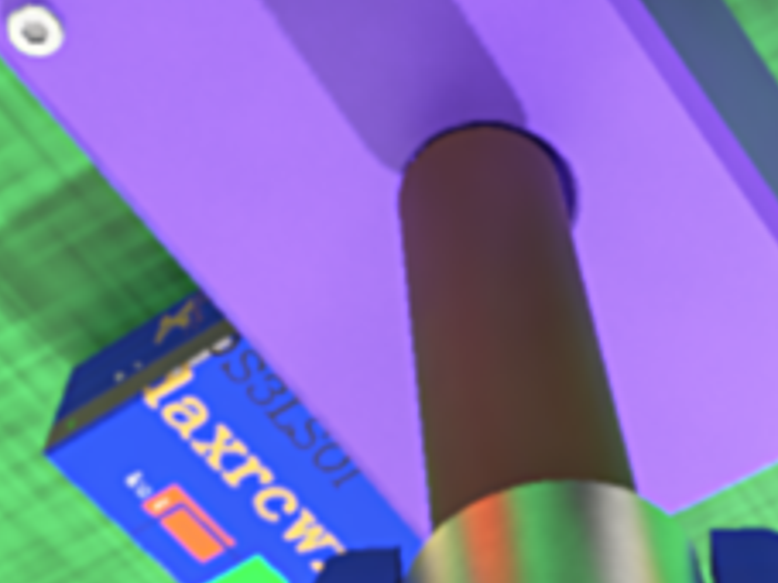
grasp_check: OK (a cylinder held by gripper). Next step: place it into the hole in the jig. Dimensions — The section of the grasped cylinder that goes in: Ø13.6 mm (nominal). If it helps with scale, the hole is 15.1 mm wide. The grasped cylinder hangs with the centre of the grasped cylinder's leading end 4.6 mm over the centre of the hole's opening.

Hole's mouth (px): (488, 200)
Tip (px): (479, 198)
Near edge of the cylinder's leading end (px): (481, 127)
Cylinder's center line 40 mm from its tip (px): (539, 537)
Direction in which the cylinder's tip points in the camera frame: [-0.13, -0.42, 0.90]
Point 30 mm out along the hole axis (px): (480, 430)
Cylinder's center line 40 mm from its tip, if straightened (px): (465, 543)
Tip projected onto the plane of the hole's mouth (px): (480, 169)
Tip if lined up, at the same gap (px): (487, 230)

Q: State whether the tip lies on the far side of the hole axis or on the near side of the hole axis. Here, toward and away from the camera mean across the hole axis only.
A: Near side

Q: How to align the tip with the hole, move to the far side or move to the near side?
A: Far side

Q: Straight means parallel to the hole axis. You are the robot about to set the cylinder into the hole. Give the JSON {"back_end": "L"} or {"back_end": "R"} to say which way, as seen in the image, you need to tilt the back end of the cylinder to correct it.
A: {"back_end": "L"}

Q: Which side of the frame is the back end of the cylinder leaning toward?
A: Right

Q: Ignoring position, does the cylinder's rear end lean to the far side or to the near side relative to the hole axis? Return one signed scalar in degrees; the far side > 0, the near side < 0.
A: -0.6

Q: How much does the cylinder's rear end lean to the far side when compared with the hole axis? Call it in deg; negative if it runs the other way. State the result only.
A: -0.6
